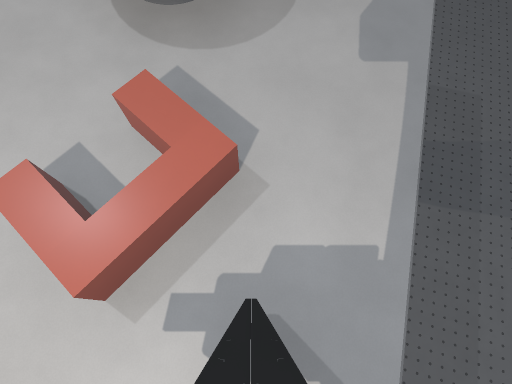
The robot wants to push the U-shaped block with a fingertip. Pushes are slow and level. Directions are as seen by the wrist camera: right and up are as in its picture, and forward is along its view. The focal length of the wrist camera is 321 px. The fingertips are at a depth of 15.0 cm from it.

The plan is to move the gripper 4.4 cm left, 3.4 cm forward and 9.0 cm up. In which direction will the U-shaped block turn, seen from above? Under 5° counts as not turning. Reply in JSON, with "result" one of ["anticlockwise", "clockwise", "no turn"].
{"result": "anticlockwise"}
